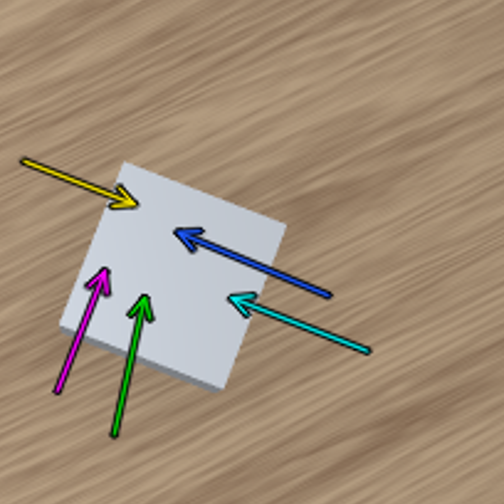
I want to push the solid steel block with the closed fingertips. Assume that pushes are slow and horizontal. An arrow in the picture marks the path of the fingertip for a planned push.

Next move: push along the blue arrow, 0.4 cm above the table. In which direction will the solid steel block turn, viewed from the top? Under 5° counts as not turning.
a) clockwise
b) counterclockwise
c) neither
b
